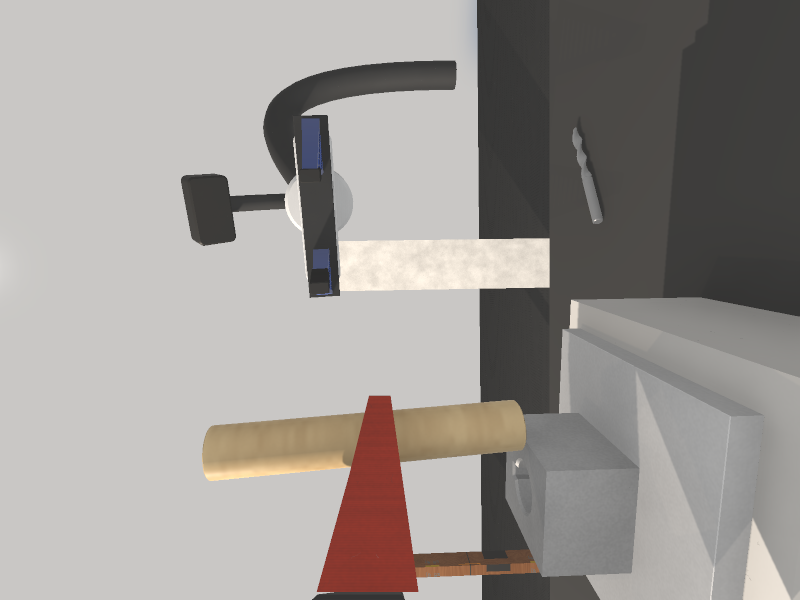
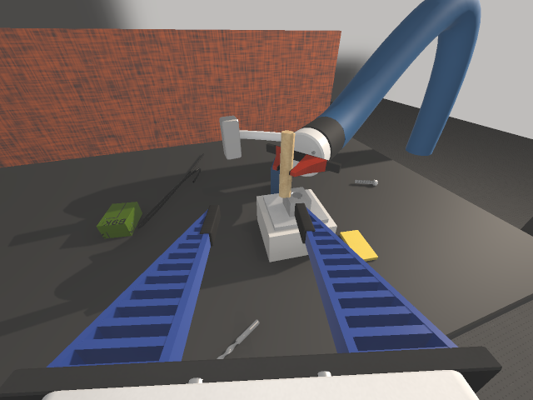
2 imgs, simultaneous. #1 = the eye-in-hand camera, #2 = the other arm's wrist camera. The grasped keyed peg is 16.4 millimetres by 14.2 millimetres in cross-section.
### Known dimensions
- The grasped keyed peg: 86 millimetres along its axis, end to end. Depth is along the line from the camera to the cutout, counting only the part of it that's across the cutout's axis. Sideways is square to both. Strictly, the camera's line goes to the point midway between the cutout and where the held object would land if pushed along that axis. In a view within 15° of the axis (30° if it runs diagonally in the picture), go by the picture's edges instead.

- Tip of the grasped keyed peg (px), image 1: (517, 424)
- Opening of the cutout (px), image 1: (522, 486)
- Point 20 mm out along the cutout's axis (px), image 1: (455, 488)
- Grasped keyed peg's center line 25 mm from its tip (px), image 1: (432, 432)
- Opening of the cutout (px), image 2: (297, 194)
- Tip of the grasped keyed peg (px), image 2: (283, 195)
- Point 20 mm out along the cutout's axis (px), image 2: (298, 182)
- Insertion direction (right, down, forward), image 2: [0.00, 0.81, 0.59]
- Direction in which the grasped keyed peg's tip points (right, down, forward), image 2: [-0.01, 0.85, 0.52]
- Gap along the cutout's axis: 2.1 mm
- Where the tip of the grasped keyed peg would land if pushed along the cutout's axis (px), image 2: (283, 196)
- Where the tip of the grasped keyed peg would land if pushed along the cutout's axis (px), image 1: (524, 424)
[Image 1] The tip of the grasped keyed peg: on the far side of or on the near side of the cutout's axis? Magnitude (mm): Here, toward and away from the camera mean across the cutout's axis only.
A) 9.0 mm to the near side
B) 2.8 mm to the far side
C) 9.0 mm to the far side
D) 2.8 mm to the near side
A
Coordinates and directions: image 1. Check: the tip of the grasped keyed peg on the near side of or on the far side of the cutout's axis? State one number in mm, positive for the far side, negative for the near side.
-9.0
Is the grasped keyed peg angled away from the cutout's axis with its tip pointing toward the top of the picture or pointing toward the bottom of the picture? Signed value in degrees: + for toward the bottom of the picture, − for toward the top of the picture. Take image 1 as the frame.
-4
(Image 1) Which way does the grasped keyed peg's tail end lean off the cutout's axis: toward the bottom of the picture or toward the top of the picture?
Down
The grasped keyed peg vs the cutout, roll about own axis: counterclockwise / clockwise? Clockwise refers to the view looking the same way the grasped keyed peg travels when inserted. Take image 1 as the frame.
Counterclockwise
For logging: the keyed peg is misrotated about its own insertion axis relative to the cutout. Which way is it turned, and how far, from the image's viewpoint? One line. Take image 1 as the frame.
counterclockwise 42 degrees
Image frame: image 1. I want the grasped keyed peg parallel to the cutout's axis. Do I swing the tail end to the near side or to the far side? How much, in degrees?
3 deg to the far side
